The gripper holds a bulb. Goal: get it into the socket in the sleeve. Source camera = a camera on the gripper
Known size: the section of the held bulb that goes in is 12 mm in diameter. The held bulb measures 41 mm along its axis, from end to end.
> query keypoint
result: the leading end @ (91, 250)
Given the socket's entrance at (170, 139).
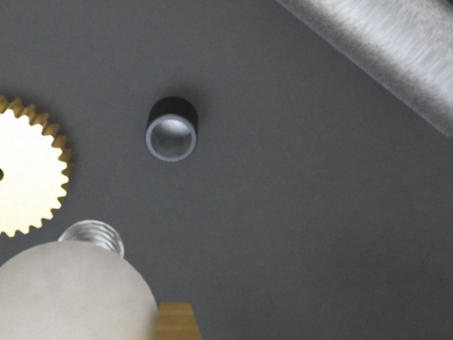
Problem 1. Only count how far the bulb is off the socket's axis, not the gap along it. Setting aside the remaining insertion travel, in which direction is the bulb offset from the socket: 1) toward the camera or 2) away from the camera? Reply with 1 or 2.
1
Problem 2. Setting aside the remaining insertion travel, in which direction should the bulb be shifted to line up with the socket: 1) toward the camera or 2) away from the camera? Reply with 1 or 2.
2
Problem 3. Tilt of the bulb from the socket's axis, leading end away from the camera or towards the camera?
Away
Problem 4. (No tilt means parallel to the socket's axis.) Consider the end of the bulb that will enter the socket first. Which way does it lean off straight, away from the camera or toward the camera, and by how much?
Away from the camera, 10°
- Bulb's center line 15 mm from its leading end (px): (77, 294)
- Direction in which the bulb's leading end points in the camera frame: [-0.04, -0.15, 0.99]
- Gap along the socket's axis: 77 mm
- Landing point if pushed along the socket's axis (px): (136, 88)
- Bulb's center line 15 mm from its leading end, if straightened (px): (74, 309)
